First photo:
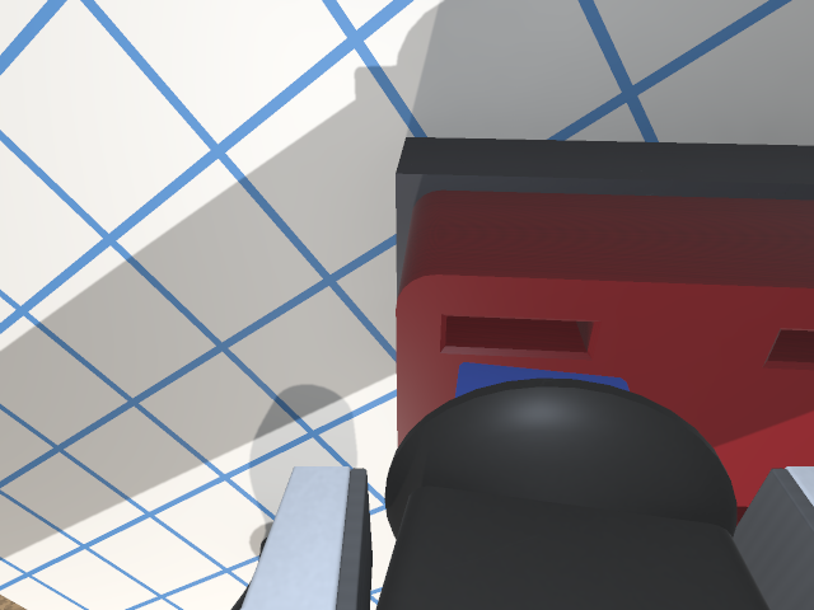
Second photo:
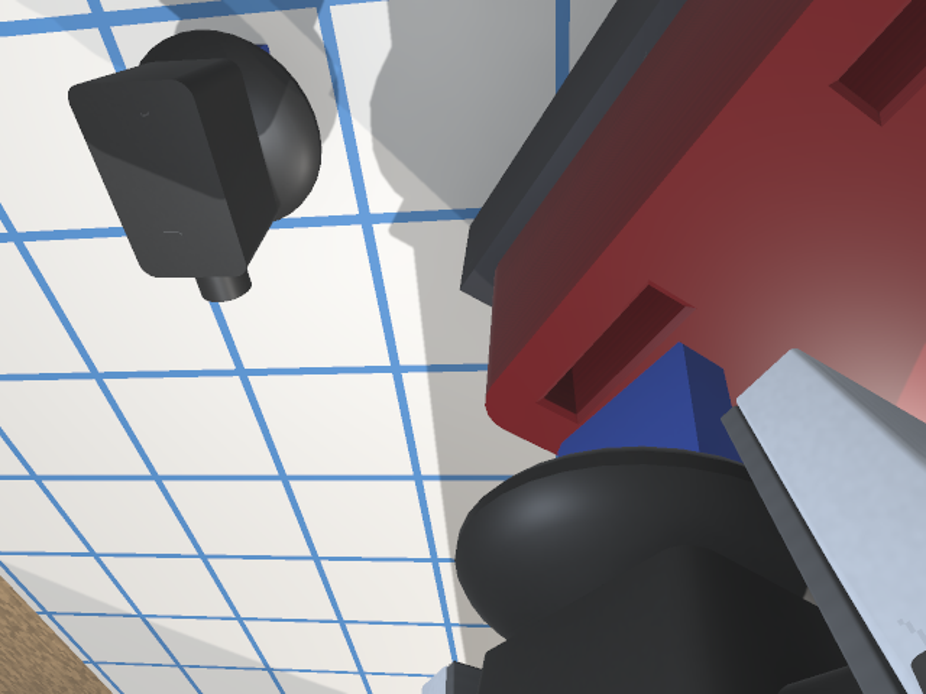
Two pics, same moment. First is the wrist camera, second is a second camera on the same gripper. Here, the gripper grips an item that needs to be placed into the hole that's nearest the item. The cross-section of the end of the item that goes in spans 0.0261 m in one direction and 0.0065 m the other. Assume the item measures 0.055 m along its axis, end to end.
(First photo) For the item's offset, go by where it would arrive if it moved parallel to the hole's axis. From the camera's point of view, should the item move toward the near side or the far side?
Toward the near side.
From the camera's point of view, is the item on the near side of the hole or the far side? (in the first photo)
The far side.
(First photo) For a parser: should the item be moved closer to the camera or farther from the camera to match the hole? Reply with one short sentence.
It should be moved closer to the camera.
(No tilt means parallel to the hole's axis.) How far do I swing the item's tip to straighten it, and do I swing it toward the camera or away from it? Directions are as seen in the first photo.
5°, toward the camera
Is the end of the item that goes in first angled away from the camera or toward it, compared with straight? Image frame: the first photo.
away
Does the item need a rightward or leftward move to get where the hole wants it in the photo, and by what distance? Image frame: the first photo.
Leftward, 1.8 mm
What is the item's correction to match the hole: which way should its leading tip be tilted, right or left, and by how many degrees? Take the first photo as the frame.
Left, 4 degrees
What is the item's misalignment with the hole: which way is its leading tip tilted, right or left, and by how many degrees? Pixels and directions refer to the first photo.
Right, 4 degrees
